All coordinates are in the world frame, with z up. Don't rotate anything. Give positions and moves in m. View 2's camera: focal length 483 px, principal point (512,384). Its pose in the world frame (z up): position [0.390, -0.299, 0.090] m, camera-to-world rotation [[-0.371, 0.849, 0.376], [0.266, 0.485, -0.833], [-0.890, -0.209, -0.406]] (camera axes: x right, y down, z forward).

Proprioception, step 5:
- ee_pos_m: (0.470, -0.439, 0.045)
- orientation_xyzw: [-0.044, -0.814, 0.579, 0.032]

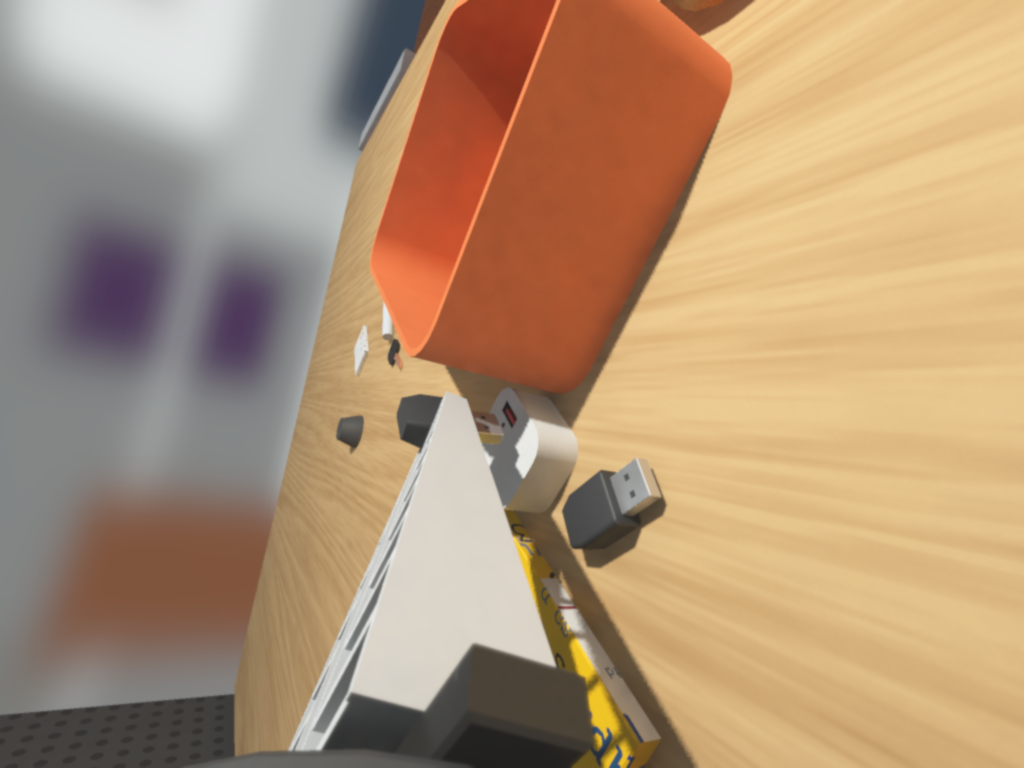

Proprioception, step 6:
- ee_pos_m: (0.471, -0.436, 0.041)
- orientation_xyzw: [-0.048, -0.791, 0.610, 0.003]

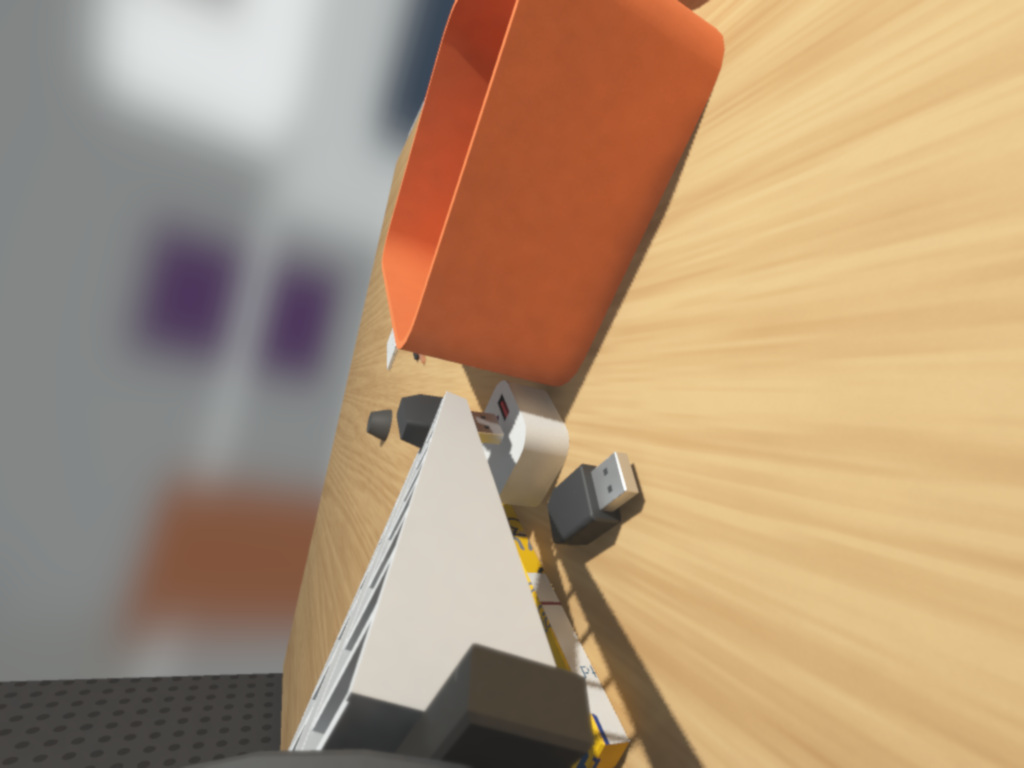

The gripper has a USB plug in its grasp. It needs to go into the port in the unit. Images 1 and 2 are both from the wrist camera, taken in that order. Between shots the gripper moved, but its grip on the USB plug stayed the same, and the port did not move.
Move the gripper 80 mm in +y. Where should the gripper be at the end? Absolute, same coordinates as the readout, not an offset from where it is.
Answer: (0.471, -0.356, 0.041)
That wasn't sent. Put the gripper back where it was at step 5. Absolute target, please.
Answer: (0.470, -0.439, 0.045)
